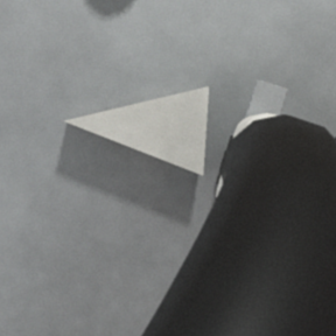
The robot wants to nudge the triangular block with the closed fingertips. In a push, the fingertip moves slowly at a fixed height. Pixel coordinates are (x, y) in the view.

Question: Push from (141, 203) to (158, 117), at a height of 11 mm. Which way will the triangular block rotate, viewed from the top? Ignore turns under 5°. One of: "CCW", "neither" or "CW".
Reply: neither
